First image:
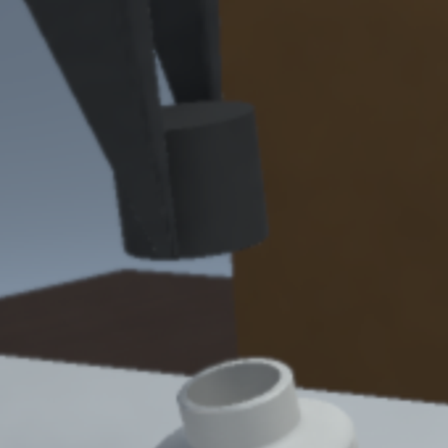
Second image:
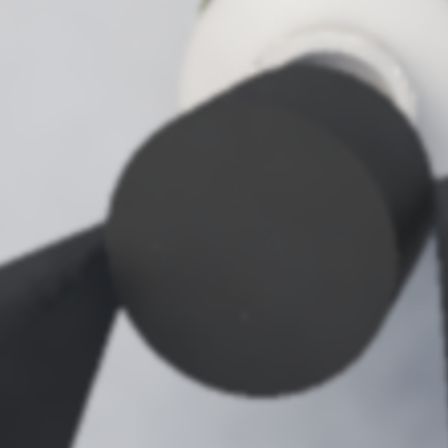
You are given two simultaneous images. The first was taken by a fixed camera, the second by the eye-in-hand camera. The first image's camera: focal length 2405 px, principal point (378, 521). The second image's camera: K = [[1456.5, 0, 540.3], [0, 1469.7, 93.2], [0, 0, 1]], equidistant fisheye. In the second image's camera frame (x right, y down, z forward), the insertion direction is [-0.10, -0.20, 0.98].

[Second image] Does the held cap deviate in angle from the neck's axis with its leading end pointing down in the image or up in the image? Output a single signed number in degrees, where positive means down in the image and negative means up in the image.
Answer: 2

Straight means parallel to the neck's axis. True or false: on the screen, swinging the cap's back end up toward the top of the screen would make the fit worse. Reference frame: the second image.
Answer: True

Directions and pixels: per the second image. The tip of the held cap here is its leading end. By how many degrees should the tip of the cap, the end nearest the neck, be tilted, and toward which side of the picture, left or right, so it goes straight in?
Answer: 10° to the left

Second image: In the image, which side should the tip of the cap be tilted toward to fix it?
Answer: Left
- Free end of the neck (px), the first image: (233, 384)
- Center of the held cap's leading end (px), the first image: (196, 242)
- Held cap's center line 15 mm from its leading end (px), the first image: (188, 176)
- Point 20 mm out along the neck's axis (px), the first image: (214, 306)
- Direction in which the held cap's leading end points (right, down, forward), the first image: [0.10, 0.94, 0.34]
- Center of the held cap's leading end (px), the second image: (307, 193)
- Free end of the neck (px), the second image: (326, 124)
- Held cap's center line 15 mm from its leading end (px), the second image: (278, 222)
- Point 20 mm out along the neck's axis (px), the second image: (319, 156)
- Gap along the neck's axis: 35.6 mm
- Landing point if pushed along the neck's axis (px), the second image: (321, 130)
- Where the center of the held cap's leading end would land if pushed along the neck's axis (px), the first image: (231, 382)

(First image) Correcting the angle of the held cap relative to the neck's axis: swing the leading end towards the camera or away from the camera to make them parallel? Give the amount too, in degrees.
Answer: 8 degrees away

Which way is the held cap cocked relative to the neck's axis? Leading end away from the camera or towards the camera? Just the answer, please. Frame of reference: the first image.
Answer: Towards
